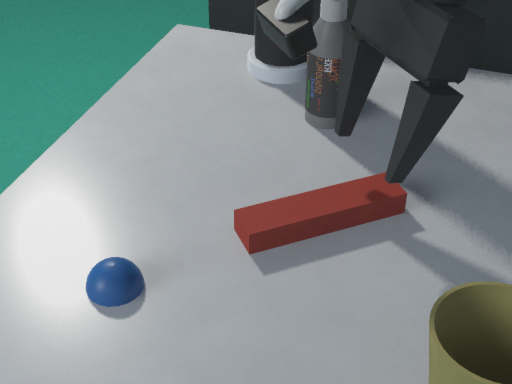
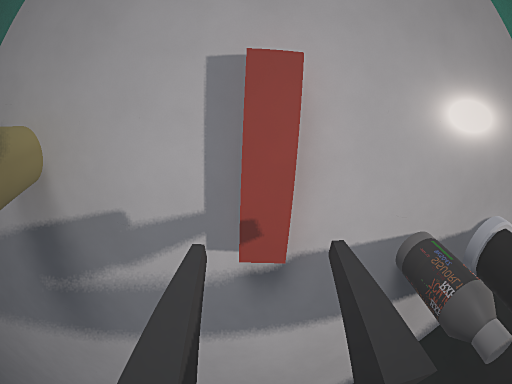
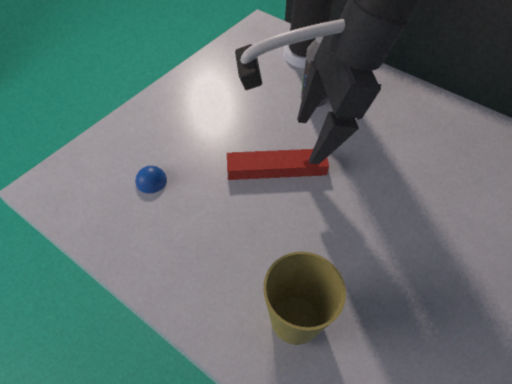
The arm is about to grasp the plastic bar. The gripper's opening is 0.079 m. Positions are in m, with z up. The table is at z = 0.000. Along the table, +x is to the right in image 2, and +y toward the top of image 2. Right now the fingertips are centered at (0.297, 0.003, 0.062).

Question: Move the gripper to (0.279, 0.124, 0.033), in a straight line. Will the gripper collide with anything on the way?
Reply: No.
